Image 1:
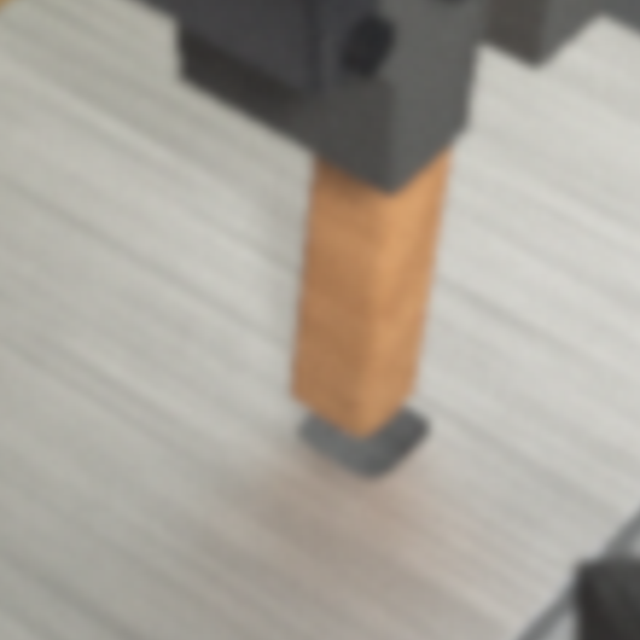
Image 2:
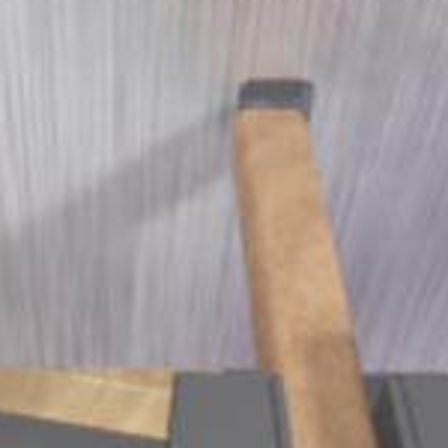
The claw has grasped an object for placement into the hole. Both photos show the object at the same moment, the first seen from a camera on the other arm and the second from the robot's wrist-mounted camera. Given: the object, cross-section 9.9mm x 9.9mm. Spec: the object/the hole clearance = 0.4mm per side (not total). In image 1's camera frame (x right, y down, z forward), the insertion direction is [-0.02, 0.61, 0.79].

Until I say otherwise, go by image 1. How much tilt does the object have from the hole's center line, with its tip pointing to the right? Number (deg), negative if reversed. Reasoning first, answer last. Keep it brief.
Tip at [352, 392]
20 mm back along its center line: [371, 241]
If it were straight, that would be at [370, 241]
The difference has a component of 0.4 px to the right
At about 10.91 px/mm, that's 0.4 / 10.91 = 0.0 mm
Its rear end leans asin(0.0 / 20) = 0° that way
Final answer: 0

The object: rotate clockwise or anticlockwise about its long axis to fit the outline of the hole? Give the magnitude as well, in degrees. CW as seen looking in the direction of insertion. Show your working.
Across its tip, its midline runs from [316, 371] to [388, 414]
Matched to the hole, that would run from [316, 371] to [388, 414]
So it's rolled about 0°
Final answer: 0°

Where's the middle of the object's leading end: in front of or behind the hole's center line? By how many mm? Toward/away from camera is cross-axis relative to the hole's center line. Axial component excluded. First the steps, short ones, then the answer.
Image 1: tip at [352, 392], hole at [364, 429]
Image 2: tip at [265, 131], hole at [274, 106]
Let g be the gap along the axis, d the offset away from image 1's camera, and s the offset to the right in image 1
s ≈ -1.7 mm
In image 1 it looks 3.4 mm out along the axis: 0.68 g + 0.73 d = 3.4
In image 2 it looks -1.9 mm across the axis (right is positive): -0.96 d - 0.29 s = -1.9
Solving: g = 2.3 mm, d = 2.5 mm
Final answer: 2.5 mm behind

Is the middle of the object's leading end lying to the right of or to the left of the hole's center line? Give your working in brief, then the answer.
Tip at [352, 392], hole at [364, 429]
Gap along the axis ≈ 2.4 mm
Pushed straight in, it lands at [349, 408]
Its miss has a component of 16.9 px to the left
Scale that way ≈ 10.17 px/mm
Offset = 16.9 / 10.17 = 1.7 mm
Final answer: left
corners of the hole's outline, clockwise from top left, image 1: [287, 433], [352, 373], [440, 424], [376, 487]
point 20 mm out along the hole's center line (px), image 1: [384, 281]
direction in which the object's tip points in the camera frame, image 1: [-0.03, 0.61, 0.79]
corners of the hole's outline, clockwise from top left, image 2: [240, 78], [317, 79], [307, 133], [233, 132]
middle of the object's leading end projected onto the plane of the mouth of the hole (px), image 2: [263, 119]
